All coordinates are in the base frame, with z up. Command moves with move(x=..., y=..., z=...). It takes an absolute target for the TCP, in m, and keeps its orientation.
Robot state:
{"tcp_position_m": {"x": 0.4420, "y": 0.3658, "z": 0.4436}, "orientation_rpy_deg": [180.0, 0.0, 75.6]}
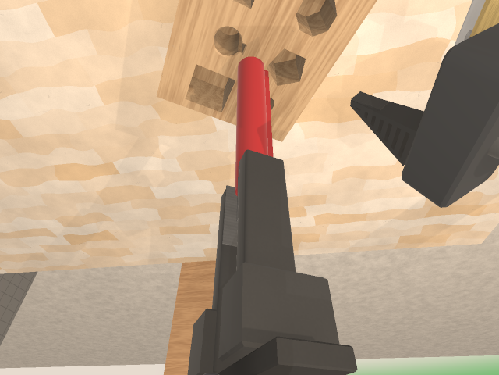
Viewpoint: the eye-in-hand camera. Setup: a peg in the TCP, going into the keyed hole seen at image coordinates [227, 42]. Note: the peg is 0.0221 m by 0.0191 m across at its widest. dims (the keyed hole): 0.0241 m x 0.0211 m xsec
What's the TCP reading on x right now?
0.4420 m
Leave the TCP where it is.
move(x=0.4420, y=0.3658, z=0.4436)
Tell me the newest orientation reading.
[180.0, 0.0, 75.6]
